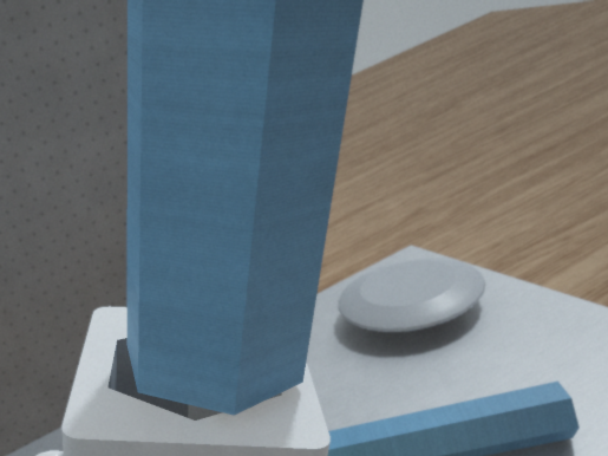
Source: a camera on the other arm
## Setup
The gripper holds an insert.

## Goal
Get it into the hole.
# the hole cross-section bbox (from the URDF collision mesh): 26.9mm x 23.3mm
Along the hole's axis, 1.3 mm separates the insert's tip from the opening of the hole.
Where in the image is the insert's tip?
x=211, y=362

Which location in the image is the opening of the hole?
x=194, y=365

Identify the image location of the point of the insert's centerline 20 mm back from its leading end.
x=221, y=224

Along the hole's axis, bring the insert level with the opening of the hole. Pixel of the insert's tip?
x=210, y=370

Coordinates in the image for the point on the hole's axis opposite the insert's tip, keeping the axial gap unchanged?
x=194, y=358

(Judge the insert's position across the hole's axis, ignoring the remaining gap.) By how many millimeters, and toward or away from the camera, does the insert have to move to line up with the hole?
1.0 mm away from the camera.

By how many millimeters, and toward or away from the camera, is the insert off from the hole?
1.0 mm toward the camera.

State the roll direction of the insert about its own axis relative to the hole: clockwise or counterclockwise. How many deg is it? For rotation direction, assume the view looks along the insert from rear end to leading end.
11° counterclockwise

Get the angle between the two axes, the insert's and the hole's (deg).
0
